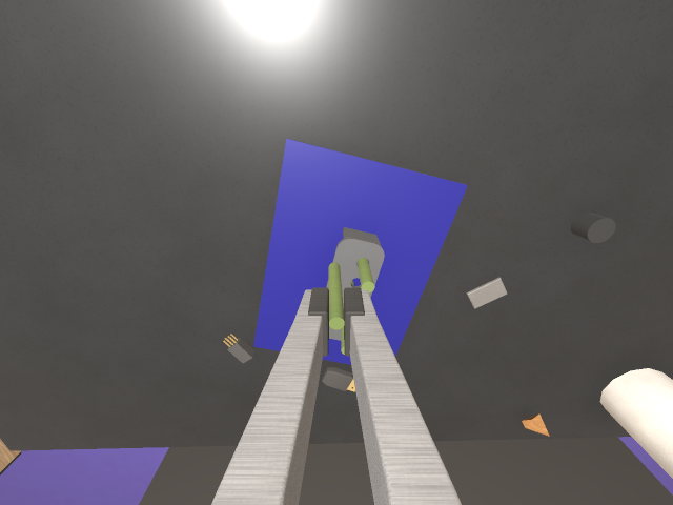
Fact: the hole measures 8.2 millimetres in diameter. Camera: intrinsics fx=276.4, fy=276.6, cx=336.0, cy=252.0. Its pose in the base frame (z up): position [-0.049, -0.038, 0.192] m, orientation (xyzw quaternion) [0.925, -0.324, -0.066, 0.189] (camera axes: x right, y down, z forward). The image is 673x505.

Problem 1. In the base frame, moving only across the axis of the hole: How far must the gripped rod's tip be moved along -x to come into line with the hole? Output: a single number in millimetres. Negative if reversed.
-4.3
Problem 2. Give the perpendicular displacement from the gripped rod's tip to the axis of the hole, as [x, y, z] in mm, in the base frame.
[4.3, -18.7, 0.0]
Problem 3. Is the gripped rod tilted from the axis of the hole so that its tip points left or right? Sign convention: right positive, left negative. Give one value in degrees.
-1
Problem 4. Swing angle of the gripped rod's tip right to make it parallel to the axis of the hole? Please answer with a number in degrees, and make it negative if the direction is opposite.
1
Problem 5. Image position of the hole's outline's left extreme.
(350, 283)
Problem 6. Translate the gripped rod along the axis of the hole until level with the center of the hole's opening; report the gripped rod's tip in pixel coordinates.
(334, 267)
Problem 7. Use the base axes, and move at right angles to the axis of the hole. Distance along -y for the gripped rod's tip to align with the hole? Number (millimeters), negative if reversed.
18.7
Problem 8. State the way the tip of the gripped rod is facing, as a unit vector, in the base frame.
[-0.01, 0.04, -1.00]
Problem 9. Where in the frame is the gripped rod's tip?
(334, 267)
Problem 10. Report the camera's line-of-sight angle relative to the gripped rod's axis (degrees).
28
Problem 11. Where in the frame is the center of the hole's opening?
(356, 283)
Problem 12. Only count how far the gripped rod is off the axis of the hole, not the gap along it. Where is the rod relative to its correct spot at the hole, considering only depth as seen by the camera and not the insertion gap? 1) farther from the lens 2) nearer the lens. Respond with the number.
2
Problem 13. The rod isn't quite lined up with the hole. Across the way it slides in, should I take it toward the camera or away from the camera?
away
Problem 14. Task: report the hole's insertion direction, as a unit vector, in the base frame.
[0.00, 0.00, -1.00]
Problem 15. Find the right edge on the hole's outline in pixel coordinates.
(363, 283)
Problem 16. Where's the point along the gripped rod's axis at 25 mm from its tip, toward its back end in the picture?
(335, 288)
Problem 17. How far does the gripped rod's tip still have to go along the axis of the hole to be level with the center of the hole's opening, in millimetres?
0.3 mm
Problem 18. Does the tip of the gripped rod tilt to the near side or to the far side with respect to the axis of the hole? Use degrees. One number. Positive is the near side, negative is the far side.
1
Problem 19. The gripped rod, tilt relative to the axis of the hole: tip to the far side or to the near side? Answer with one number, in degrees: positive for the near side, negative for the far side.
1
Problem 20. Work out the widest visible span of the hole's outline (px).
12
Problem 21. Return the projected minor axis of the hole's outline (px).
11
